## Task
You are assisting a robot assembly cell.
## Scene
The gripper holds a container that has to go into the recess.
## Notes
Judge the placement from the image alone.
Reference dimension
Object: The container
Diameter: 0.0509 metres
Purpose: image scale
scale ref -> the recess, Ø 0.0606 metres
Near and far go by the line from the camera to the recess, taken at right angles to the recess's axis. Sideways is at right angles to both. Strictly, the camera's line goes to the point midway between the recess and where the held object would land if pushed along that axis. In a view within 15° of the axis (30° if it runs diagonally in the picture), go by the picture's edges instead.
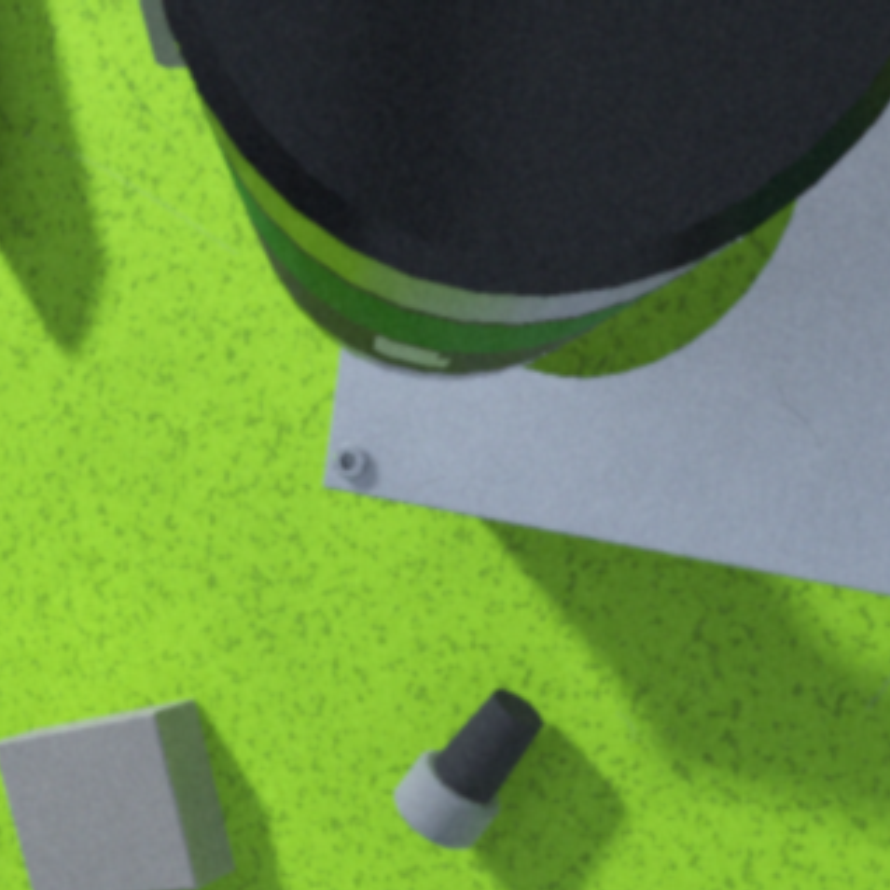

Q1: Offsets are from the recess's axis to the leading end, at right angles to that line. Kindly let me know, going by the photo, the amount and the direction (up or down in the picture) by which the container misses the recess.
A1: Down, 5.8 mm
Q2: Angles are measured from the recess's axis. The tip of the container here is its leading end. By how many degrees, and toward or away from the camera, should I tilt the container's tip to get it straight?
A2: 24 degrees, toward the camera.
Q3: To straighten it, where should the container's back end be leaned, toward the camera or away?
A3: It should be leaned away from the camera.
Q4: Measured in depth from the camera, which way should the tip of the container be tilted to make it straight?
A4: Toward the camera
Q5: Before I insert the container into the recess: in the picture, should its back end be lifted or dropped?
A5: Dropped
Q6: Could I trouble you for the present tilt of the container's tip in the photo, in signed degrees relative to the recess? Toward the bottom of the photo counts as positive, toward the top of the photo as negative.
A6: +13°
